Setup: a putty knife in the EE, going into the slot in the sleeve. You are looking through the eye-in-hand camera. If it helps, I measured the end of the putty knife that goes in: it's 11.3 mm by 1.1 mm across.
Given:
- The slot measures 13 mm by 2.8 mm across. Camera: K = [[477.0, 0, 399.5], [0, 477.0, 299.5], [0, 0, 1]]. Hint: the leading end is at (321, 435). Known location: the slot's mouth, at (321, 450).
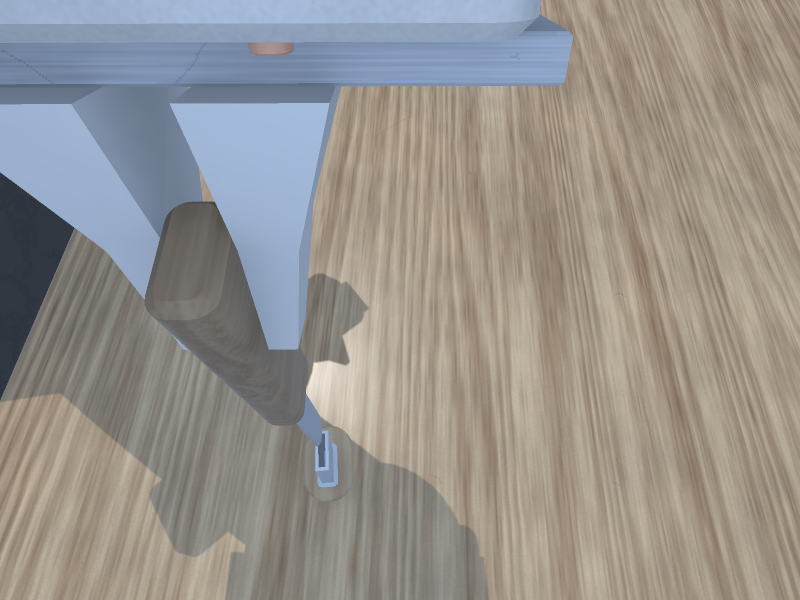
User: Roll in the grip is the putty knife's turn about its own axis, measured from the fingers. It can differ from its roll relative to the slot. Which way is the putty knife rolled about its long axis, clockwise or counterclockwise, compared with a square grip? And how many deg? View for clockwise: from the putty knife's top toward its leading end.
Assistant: 0 deg

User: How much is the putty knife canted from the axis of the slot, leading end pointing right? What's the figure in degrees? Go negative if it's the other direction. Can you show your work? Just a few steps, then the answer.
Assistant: Leading end at (321, 435)
50 mm back along its center line: (298, 403)
If it were straight, that would be at (310, 402)
The difference has a component of 11.8 px left
At about 3.25 px/mm, that's 11.8 / 3.25 = 3.6 mm
Its top leans asin(3.6 / 50) = 4° that way, so its leading end points right
Answer: 4

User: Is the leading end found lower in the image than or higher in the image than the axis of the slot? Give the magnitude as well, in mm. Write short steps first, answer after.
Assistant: Leading end at (321, 435), slot at (321, 450)
Gap along the axis ≈ 1.9 mm
Pushed straight in, it lands at (321, 436)
Its miss has a component of 13.9 px up in the image
Scale that way ≈ 2.54 px/mm
Offset = 13.9 / 2.54 = 5.5 mm
Answer: higher, 5.5 mm

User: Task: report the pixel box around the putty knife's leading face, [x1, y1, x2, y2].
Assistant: [320, 429, 322, 440]

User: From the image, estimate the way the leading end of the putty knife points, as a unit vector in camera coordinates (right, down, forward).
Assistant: [0.00, 0.45, 0.89]

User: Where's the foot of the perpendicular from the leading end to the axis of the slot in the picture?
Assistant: (321, 449)
